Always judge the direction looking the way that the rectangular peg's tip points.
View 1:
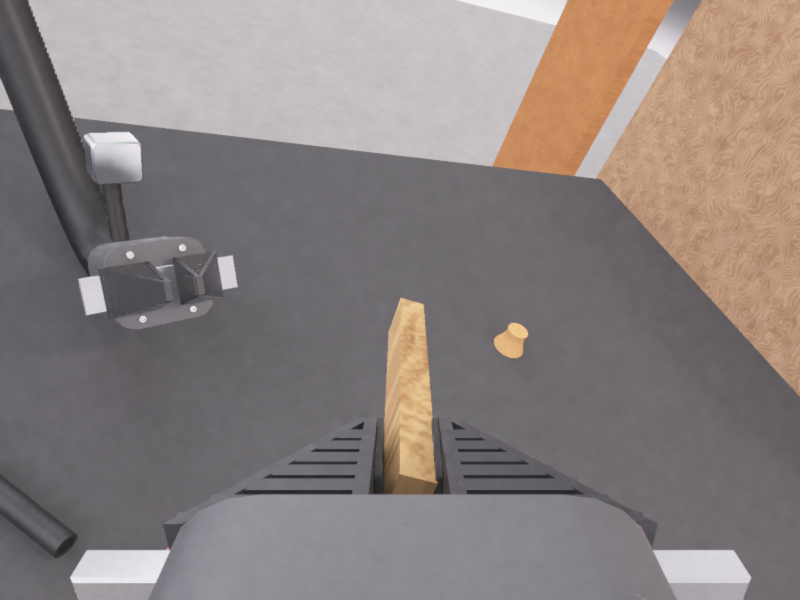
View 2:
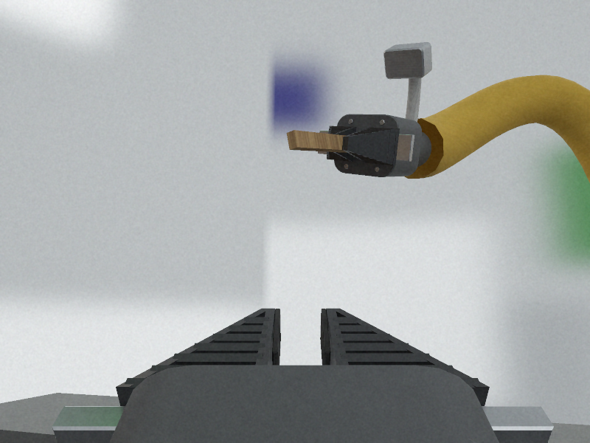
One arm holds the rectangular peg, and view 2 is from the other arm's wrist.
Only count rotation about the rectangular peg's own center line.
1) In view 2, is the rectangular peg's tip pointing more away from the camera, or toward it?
Toward
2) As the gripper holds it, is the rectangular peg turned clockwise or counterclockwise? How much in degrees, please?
Clockwise, 18°
